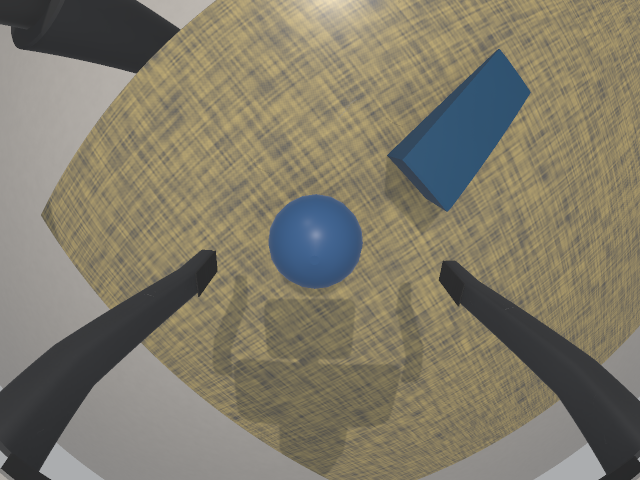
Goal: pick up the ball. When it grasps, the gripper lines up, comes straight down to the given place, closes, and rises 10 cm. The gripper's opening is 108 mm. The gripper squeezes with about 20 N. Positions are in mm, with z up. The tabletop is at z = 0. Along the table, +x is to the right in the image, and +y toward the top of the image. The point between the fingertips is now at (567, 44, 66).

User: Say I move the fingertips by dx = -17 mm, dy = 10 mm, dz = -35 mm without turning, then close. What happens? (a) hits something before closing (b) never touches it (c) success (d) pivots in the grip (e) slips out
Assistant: c
